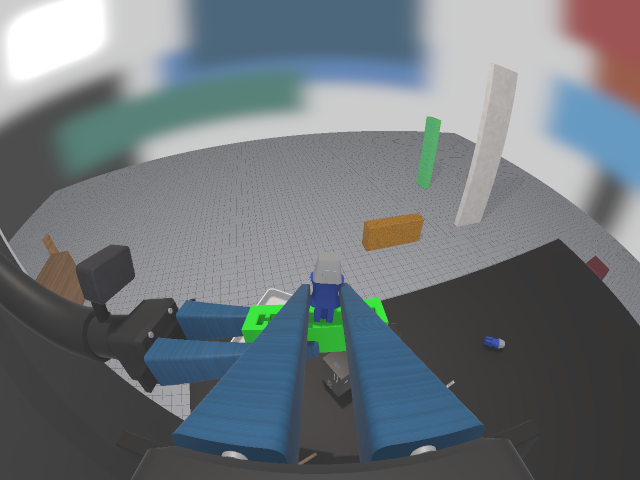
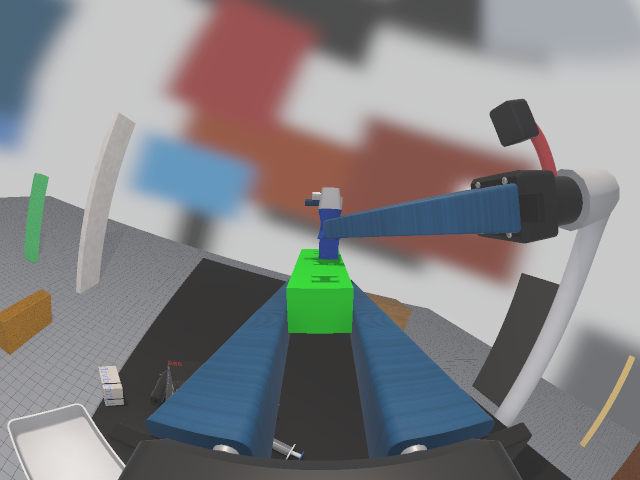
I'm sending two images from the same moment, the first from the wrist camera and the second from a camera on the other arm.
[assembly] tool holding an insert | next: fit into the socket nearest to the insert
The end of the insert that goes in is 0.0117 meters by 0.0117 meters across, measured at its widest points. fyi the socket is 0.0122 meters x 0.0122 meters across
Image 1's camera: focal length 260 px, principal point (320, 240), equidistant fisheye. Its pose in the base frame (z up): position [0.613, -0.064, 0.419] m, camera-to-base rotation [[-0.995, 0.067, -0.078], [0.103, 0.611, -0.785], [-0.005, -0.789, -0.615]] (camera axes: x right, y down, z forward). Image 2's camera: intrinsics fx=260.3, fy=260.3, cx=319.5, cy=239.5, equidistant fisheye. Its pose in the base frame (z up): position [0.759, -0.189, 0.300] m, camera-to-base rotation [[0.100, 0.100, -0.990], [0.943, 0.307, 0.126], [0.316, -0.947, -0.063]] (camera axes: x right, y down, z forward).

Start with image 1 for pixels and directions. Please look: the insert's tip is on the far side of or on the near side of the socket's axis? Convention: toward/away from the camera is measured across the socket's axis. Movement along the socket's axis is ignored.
near side
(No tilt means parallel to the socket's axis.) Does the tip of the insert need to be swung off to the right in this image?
Yes.
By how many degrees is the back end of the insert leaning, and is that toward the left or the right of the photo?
9°, toward the right.
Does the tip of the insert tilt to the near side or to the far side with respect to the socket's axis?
far side
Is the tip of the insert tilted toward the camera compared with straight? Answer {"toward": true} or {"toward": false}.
{"toward": false}
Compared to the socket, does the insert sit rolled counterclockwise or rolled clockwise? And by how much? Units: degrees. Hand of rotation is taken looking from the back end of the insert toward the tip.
0°
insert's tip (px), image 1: (323, 317)
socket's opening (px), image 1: (316, 316)
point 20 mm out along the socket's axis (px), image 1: (313, 290)
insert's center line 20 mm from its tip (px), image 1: (325, 291)
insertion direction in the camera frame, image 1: [0.08, 0.94, 0.33]
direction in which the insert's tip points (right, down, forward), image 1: [-0.08, 0.93, 0.37]
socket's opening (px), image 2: (324, 262)
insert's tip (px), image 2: (328, 258)
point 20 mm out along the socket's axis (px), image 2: (324, 229)
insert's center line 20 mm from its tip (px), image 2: (329, 226)
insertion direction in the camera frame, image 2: [0.00, 0.99, 0.14]
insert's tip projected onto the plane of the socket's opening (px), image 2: (328, 260)
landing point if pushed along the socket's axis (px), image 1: (323, 318)
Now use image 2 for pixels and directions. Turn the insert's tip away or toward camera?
away
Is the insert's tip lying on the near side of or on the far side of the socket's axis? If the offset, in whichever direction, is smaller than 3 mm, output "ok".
far side
